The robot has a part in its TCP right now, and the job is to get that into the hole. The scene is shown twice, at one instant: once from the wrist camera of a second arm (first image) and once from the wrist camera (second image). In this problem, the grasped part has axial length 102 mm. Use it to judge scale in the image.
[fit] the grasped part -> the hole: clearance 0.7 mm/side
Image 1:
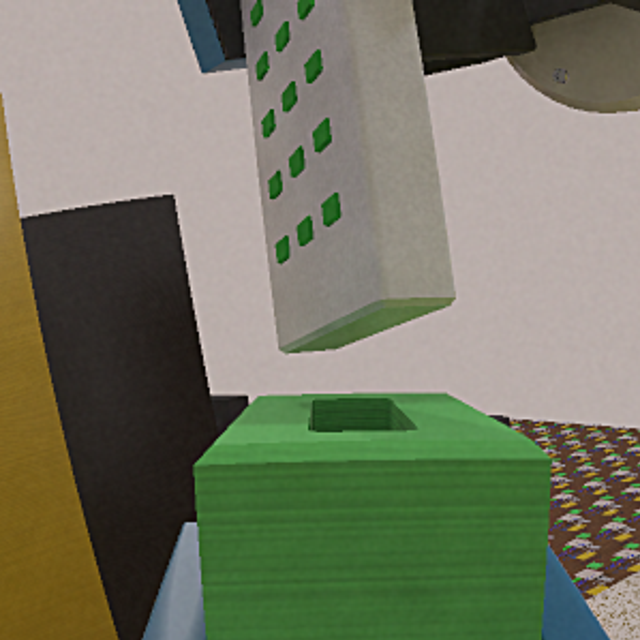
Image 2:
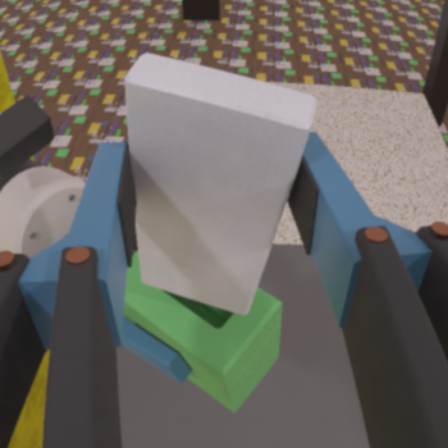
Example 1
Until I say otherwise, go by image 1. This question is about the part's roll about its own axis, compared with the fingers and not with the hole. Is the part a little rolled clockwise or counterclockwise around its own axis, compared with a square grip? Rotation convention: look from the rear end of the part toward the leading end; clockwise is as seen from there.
Clockwise
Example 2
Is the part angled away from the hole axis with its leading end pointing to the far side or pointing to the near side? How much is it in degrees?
8° to the near side
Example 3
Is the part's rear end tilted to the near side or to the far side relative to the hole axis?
Far side
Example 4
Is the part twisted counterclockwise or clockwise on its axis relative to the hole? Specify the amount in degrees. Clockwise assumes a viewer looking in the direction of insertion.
22° counterclockwise
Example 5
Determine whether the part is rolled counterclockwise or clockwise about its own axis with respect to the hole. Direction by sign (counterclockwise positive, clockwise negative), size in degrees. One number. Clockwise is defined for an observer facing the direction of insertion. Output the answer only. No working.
22
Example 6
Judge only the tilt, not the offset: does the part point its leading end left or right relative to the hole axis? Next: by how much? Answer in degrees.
7° right
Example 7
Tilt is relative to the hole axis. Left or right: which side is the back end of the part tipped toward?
Left
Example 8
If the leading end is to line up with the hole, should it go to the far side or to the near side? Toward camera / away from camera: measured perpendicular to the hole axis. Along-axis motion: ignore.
Near side
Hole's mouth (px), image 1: (356, 411)
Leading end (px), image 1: (356, 332)
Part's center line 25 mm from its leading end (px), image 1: (337, 184)
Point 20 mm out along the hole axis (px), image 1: (355, 279)
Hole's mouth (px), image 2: (187, 289)
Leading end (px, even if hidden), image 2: (197, 287)
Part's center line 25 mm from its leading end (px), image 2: (201, 256)
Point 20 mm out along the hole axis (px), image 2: (180, 266)
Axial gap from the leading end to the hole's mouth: 12.0 mm
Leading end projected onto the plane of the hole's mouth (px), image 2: (201, 300)
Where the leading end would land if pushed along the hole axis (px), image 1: (356, 406)
